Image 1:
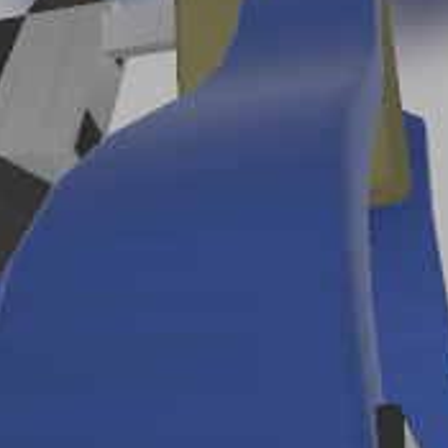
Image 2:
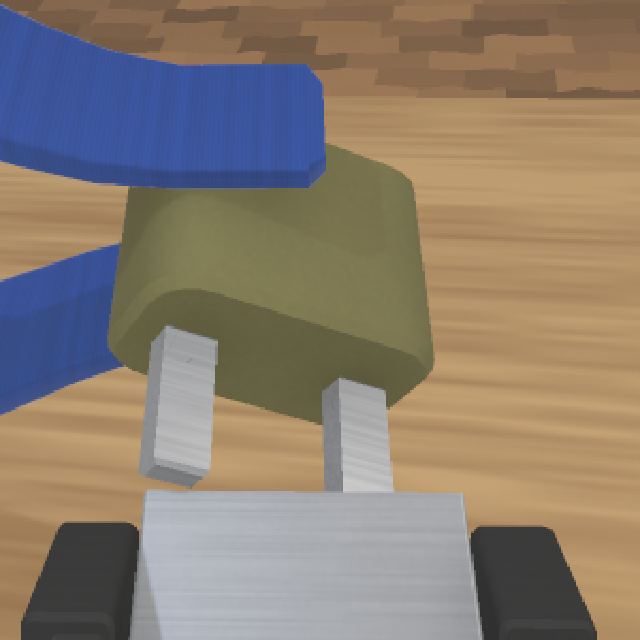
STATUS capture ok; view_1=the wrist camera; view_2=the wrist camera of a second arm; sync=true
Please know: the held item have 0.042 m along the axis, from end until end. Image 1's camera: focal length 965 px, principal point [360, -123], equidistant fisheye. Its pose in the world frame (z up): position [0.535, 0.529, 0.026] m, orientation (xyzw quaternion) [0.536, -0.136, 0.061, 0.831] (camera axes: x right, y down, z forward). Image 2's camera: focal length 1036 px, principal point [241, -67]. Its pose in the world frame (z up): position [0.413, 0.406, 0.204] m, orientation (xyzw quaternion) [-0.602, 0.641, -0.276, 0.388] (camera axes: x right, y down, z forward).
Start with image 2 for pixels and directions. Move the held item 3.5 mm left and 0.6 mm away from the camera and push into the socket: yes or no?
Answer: No. That move goes the wrong way. Roll the held item 29° clockwise, as seen from its tail end. Shift the held item 3.5 mm right and 0.6 mm away from the camera. Then slide it straight in.
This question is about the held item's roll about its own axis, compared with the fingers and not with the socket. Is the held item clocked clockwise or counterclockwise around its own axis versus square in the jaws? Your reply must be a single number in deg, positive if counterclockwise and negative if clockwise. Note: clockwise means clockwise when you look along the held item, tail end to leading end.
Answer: 29
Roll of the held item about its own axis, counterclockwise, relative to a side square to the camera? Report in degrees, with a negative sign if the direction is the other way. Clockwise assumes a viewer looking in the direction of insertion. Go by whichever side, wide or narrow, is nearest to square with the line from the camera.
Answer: 27
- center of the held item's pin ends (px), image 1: [104, 106]
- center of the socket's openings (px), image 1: [104, 87]
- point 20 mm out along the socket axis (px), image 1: [231, 68]
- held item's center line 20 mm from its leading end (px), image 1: [234, 88]
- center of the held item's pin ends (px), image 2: [269, 501]
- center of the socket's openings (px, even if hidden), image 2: [302, 509]
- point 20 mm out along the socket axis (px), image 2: [299, 333]
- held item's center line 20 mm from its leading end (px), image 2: [271, 325]
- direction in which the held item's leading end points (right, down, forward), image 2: [-0.03, 0.62, -0.78]
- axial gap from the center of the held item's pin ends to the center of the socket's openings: 0.5 mm
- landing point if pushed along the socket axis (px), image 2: [269, 506]
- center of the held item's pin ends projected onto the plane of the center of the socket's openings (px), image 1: [101, 106]
